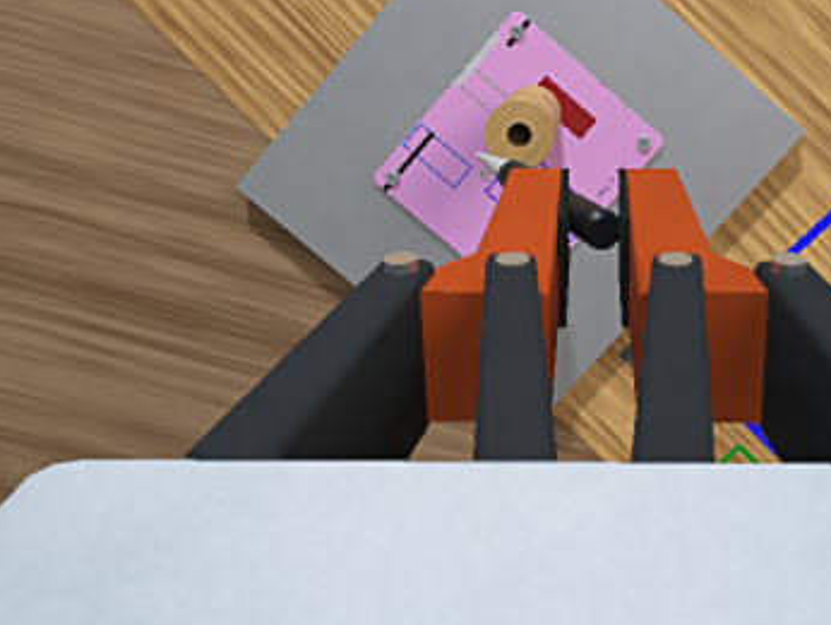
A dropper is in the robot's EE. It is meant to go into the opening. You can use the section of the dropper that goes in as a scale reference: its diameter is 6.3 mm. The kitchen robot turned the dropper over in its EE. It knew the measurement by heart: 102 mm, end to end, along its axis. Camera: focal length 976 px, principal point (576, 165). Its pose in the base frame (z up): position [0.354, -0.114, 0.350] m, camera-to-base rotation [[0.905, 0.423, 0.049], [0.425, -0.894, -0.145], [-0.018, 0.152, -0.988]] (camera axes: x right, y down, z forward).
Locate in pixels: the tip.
(478, 154)

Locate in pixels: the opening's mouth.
(519, 135)

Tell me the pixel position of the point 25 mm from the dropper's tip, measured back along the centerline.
(500, 167)

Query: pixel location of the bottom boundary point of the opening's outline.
(519, 147)

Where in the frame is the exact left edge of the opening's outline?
(506, 135)

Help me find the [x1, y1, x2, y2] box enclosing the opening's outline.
[506, 122, 531, 147]

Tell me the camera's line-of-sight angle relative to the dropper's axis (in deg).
15.0

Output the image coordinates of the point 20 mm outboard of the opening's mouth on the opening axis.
(513, 144)

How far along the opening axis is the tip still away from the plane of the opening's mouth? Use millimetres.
Hard to tell from nearly end-on: probably 0 to 28 mm. A side view would settle it.

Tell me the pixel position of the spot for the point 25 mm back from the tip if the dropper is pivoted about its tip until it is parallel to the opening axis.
(466, 168)

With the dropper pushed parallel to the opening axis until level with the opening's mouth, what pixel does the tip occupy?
(482, 149)

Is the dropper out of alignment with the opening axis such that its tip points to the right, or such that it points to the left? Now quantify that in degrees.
19.4° left

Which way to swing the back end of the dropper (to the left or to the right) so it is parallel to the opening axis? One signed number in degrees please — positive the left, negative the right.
+19.4

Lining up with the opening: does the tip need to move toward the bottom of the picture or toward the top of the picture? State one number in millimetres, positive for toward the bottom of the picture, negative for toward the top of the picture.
-4

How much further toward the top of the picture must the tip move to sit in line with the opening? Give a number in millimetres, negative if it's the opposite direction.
+4

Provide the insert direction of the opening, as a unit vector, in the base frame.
[0.00, 0.00, -1.00]

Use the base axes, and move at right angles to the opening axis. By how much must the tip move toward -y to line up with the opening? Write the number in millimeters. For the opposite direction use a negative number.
-8

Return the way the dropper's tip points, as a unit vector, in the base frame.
[-0.30, -0.14, -0.94]

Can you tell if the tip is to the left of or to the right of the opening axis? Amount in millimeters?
11 mm left

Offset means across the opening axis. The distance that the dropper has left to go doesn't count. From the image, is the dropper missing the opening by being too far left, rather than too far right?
Yes

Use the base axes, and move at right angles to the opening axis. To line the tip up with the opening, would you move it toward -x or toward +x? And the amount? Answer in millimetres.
8 mm +x
